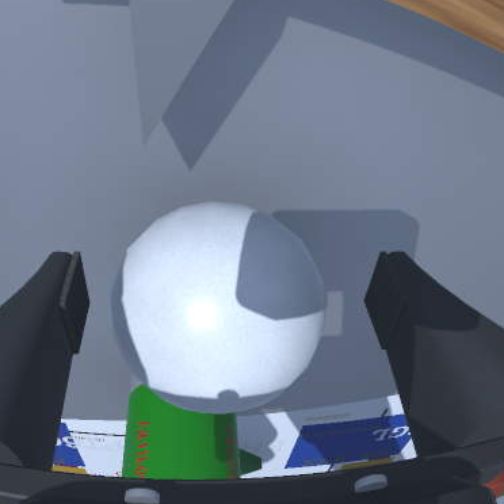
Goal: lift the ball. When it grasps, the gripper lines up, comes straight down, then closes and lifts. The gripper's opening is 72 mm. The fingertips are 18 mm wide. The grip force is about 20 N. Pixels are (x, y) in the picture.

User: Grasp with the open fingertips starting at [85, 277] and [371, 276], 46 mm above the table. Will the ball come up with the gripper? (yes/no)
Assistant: no
